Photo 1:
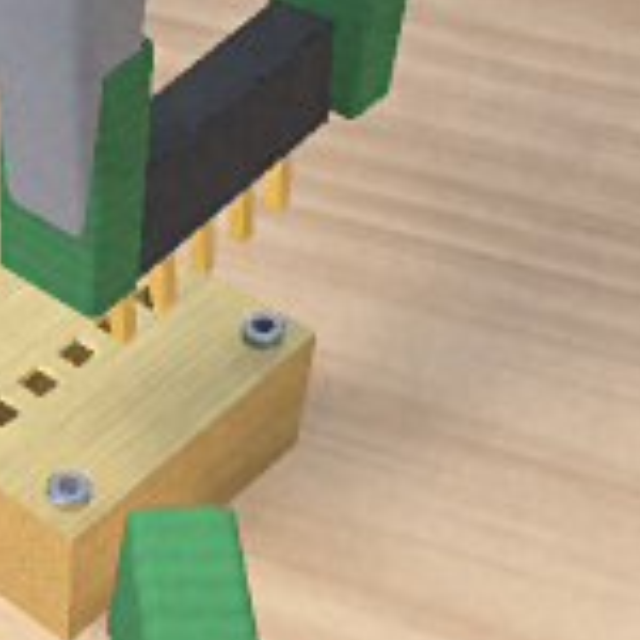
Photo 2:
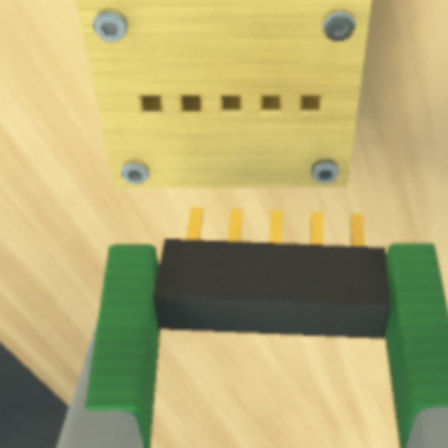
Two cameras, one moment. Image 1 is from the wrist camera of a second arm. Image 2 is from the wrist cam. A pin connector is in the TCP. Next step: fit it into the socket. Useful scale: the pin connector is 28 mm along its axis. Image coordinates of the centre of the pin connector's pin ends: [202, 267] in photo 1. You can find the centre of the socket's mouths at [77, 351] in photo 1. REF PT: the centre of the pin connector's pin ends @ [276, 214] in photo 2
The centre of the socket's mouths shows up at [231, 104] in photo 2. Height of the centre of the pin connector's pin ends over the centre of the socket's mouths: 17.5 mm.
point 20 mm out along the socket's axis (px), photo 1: [81, 241]
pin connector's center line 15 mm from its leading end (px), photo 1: [201, 176]
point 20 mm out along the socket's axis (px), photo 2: [230, 173]
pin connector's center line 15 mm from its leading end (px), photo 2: [273, 268]
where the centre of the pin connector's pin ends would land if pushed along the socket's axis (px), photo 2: [274, 156]
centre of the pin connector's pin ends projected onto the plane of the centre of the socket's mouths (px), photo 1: [192, 363]
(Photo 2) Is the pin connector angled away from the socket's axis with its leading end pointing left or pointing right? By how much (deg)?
4° right
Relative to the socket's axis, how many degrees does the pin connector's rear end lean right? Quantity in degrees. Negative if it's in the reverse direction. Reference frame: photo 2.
-4
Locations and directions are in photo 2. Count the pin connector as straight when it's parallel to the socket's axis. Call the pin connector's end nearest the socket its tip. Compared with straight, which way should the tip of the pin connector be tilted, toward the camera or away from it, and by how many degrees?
Toward the camera, 4°
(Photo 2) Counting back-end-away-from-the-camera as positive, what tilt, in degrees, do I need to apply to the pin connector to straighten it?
4 degrees
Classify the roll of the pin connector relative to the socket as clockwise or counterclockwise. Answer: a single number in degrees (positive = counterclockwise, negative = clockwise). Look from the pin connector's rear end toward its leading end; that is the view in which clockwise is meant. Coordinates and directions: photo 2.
0
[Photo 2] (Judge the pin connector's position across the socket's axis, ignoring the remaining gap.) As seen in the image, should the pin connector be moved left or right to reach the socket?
Left
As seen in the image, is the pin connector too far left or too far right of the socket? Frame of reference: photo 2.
Too far right
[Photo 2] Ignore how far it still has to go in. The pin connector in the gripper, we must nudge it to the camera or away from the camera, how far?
To the camera, 14 mm.
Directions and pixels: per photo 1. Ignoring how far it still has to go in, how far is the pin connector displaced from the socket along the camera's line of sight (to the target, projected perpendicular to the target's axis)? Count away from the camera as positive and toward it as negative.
-1 mm
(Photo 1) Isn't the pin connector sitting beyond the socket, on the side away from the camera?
No
